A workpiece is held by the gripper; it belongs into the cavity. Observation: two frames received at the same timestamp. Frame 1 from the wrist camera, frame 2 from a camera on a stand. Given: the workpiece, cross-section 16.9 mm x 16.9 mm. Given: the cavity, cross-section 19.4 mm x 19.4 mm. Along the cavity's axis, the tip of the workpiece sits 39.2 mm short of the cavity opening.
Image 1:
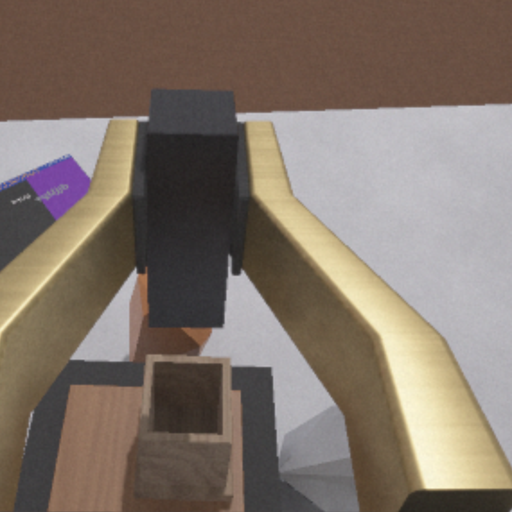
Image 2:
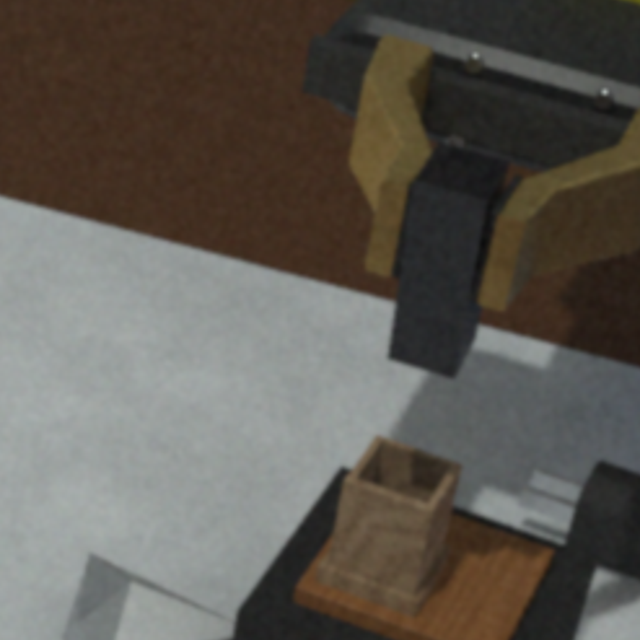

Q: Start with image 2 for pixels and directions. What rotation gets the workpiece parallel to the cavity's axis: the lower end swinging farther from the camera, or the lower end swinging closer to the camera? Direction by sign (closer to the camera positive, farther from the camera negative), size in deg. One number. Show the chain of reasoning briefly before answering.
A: If it were straight, the workpiece would be seen about 59° from end-on
It's seen about 50° from end-on
Its top leans 59 - 50 = 9° closer to the camera, so its lower end points farther from the camera
=> 9
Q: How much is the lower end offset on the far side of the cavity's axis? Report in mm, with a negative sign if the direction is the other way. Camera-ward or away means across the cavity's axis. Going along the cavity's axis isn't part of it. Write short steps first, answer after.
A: Image 2: lower end at [431, 349], cavity at [404, 471]
Image 1: lower end at [186, 299], cavity at [186, 396]
Let g be the gap along the axis, d the offset away from image 2's camera, and s the offset to the right in image 2
s ≈ 0.0 mm
In image 2 it looks 30.1 mm out along the axis: 0.82 g + 0.57 d = 30.1
In image 1 it looks 20.7 mm out along the axis: 0.44 g - 0.88 d - 0.18 s = 20.7
Solving: g = 39.4 mm, d = -3.8 mm
=> -3.8
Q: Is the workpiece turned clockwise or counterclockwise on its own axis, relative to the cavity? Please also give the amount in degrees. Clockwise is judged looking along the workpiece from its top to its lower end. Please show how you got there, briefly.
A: Across its lower end, its midline runs from [398, 338] to [465, 359]
Matched to the cavity, that would run from [399, 338] to [465, 359]
So it's rolled about 2° counterclockwise
=> 2 degrees counterclockwise
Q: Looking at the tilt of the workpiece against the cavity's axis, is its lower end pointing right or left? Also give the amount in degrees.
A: 2 degrees right
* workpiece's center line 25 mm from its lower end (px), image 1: [188, 217]
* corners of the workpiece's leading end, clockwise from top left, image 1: [151, 273], [220, 274], [223, 329], [147, 328]
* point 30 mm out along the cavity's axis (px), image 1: [188, 335]
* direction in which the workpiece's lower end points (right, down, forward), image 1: [-0.03, 0.86, 0.50]
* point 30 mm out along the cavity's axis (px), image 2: [426, 372]
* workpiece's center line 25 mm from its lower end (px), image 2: [445, 266]
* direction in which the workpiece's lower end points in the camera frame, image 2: [-0.04, 0.69, 0.73]
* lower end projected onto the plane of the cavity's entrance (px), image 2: [402, 479]
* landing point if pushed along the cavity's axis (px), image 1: [184, 382]
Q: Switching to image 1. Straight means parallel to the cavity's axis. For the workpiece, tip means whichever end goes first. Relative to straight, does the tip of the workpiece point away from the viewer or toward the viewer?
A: toward
